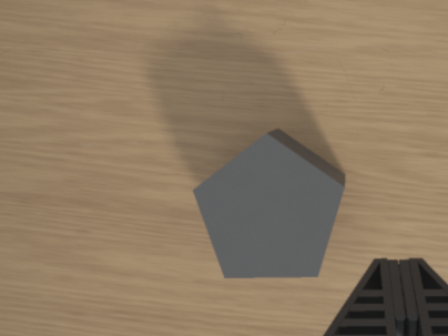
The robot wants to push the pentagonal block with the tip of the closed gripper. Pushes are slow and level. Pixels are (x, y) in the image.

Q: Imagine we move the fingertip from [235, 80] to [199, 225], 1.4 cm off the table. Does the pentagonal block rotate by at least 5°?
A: Yes.
